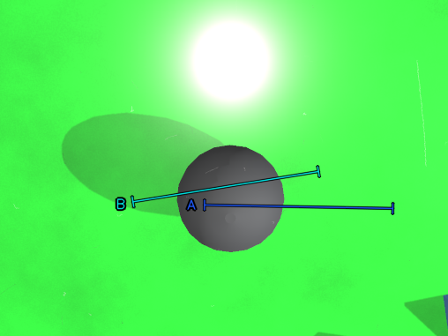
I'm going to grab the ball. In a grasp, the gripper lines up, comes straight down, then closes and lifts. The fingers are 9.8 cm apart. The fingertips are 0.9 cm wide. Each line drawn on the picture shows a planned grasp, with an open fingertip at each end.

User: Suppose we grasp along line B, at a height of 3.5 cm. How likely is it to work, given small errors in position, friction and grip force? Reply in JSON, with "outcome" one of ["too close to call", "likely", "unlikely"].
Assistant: {"outcome": "likely"}
